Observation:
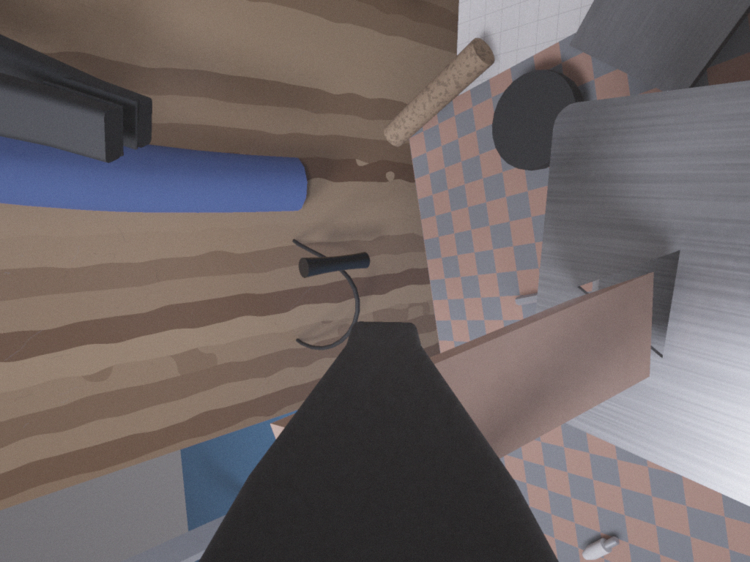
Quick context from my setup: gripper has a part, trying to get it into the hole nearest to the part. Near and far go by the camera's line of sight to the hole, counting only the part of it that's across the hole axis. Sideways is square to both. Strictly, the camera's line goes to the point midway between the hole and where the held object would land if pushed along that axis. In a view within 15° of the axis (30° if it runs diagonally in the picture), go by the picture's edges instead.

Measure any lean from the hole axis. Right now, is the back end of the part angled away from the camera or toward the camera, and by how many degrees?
Away from the camera, 17 degrees

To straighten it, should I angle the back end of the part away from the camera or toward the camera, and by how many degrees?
Toward the camera, 17 degrees

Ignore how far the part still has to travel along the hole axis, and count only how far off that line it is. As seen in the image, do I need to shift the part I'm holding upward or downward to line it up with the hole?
upward

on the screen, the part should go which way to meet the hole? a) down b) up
b

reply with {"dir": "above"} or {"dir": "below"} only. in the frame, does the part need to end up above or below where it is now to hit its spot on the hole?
{"dir": "above"}

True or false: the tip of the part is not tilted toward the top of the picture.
False

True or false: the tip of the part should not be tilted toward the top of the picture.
True

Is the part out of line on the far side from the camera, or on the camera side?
On the far side from the camera, 2.8 mm.

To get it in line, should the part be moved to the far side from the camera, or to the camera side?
To the camera side, 2.8 mm.

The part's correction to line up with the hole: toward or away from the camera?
Toward
